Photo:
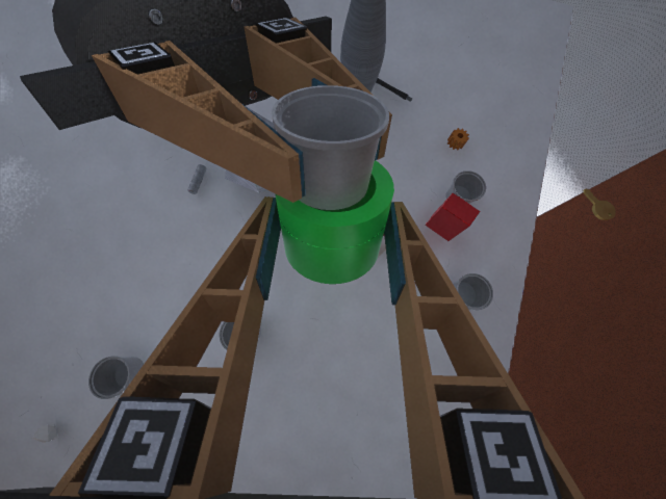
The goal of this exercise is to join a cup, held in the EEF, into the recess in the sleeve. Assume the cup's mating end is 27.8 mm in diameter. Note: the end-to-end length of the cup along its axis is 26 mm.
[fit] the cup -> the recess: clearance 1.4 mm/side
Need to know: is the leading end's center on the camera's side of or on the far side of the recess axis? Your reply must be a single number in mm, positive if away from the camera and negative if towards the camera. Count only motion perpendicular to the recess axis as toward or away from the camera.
-1.5

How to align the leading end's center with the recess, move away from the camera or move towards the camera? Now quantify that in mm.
1.5 mm away

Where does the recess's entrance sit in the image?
(334, 182)

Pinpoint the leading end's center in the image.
(329, 182)

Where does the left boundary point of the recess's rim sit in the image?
(292, 181)

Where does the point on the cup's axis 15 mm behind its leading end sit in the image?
(330, 145)

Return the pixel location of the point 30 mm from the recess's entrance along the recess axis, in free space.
(337, 98)

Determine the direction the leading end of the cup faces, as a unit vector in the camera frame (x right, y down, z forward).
[-0.03, 0.62, 0.79]

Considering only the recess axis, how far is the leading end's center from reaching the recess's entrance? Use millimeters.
1.0 mm

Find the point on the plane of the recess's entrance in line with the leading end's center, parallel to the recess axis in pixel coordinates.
(329, 185)

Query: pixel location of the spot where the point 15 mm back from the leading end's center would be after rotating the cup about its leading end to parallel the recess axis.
(330, 145)

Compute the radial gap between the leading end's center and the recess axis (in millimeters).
2.4
